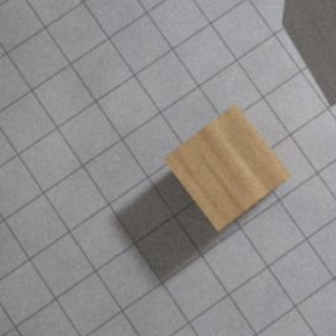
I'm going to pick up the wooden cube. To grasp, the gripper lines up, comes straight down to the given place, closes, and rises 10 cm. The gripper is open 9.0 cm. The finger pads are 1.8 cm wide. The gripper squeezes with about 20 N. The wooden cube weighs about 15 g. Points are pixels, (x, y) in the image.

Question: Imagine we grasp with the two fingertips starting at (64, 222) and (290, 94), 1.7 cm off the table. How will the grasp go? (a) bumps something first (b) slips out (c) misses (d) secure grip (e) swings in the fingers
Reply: d
